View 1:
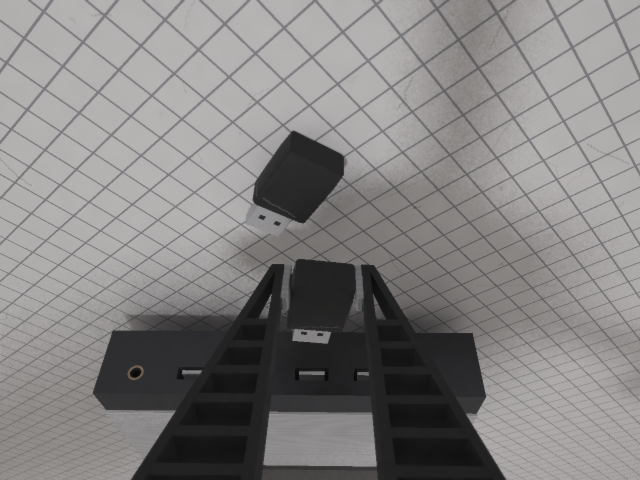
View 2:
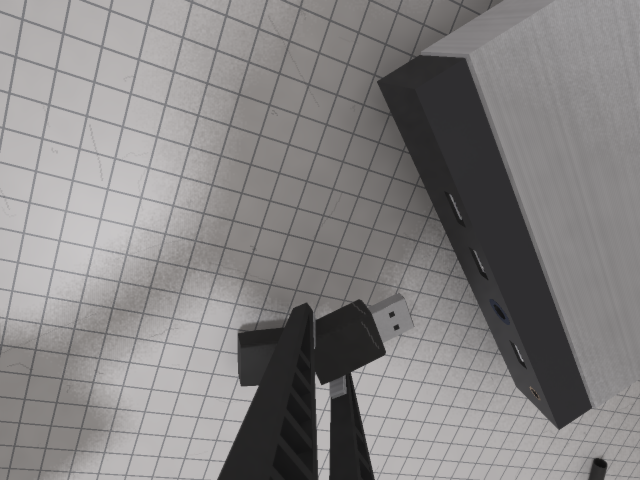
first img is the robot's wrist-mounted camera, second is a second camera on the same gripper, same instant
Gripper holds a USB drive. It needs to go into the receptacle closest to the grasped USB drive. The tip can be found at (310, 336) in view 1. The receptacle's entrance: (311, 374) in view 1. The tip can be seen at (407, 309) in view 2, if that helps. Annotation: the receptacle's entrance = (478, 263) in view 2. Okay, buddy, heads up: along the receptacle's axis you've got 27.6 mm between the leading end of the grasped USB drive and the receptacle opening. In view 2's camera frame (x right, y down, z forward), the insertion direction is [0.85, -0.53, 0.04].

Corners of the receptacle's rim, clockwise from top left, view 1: (295, 367), (328, 368), (328, 380), (294, 380)
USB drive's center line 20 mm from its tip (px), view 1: (318, 303)
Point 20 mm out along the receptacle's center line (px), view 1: (310, 347)
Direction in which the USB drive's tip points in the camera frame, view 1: [-0.14, 0.64, 0.75]
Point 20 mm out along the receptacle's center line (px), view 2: (426, 297)
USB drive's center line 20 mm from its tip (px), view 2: (351, 337)
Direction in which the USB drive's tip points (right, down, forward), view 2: [0.90, -0.42, 0.11]
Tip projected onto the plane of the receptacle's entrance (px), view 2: (478, 263)
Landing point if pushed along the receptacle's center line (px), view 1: (311, 374)
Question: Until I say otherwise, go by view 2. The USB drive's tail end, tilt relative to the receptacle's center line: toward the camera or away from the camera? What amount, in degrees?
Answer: 5 degrees toward
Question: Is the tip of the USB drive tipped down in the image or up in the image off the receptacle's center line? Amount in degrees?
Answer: 6 degrees down
